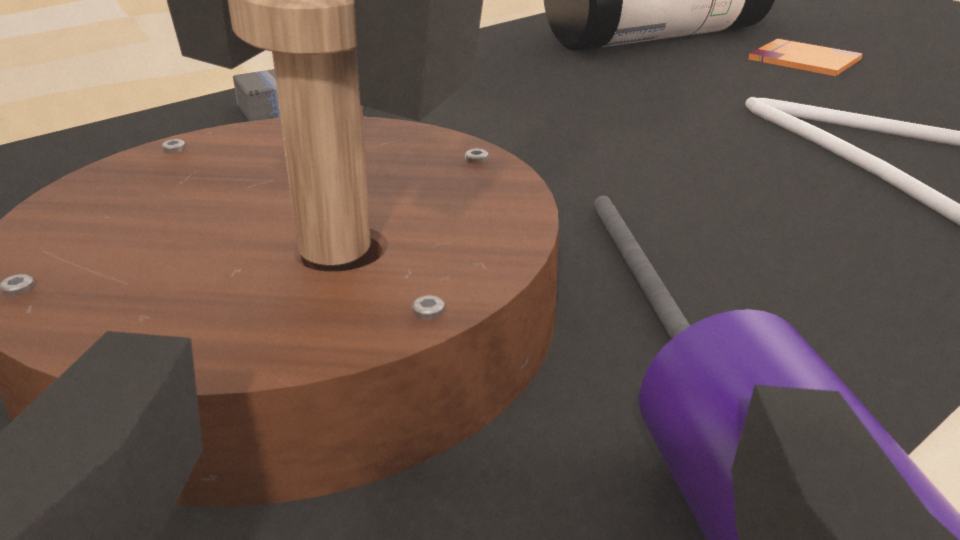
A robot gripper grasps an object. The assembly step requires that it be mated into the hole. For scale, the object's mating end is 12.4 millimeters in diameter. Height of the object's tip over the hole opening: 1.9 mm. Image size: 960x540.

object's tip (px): (333, 242)
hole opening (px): (340, 247)
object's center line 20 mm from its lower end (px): (324, 139)
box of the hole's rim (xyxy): [300, 228, 381, 268]
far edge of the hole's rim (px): (338, 228)
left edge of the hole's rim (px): (300, 252)
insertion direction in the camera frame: [0.02, 0.86, 0.51]
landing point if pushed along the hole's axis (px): (335, 252)
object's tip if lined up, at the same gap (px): (339, 238)
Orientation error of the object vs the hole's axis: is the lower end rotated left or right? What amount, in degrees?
1.4° left
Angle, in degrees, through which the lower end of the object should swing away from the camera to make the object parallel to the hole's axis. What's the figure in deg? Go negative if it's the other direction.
-7.8
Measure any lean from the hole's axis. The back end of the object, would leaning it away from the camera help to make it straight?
Yes
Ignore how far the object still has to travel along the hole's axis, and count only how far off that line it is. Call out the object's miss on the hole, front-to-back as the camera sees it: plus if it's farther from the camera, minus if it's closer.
-1 mm
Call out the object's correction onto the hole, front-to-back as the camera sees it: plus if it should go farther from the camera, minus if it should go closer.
+1 mm
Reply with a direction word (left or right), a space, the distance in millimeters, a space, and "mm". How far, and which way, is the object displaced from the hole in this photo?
left 1 mm
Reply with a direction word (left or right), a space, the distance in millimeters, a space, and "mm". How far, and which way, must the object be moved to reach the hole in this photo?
right 1 mm
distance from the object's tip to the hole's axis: 2 mm
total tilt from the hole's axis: 7.9°
